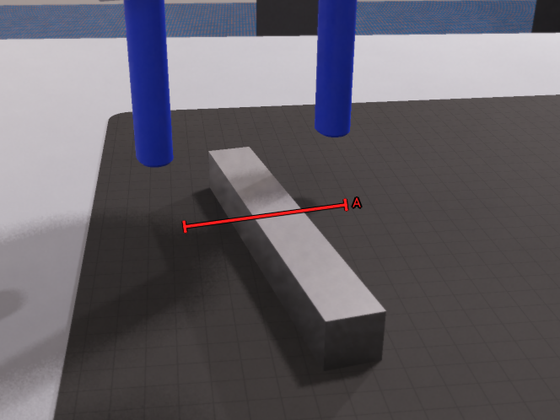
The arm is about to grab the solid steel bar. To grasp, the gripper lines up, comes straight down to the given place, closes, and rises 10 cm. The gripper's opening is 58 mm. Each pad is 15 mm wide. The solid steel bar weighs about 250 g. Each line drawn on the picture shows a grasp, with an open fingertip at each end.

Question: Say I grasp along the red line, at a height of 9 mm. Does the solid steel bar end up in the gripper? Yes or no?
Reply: Yes
